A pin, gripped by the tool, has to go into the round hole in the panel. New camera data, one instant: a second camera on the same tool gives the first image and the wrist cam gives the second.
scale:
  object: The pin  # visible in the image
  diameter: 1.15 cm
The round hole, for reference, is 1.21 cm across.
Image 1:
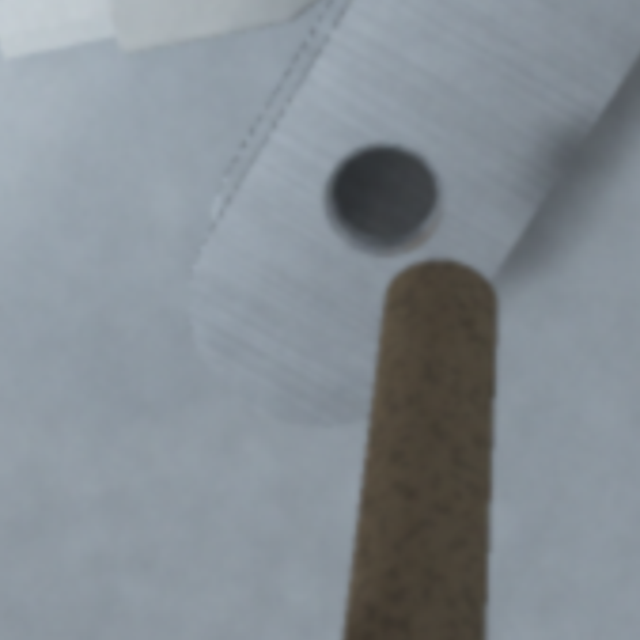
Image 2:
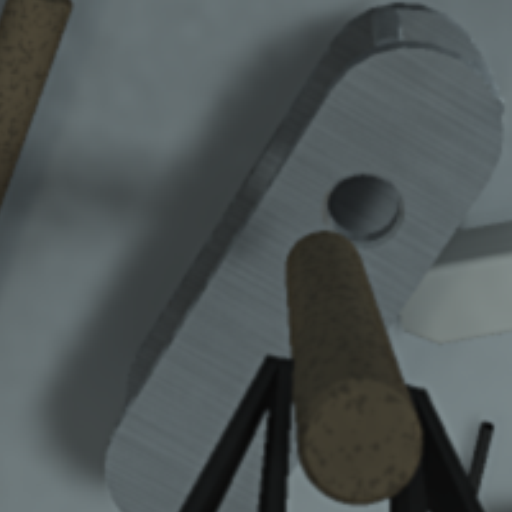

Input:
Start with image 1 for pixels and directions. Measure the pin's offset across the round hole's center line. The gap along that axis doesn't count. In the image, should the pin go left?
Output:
Yes
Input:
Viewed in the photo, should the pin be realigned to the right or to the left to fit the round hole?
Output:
Left
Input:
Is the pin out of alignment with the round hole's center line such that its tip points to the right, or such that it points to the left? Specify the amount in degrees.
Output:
2.7 deg right
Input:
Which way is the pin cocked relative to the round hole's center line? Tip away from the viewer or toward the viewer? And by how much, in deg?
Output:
14.7 deg toward
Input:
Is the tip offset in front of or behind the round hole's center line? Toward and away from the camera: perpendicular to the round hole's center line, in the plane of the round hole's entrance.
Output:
Behind
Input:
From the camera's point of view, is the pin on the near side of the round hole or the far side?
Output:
The far side.
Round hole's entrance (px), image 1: (384,200)
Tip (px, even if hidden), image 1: (441,300)
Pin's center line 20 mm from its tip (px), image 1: (430,433)
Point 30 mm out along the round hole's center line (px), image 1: (377,303)
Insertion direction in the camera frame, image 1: [0.04, -0.27, 0.96]
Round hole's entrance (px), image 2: (363,210)
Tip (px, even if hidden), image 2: (323,268)
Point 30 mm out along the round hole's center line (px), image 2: (367,297)
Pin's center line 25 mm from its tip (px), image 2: (332,310)
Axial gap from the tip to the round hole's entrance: 24.7 mm
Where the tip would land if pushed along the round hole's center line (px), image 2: (325,200)
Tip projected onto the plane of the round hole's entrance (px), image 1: (440,216)
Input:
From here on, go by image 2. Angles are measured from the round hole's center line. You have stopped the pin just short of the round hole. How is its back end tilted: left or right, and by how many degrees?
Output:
Right, 3.3°
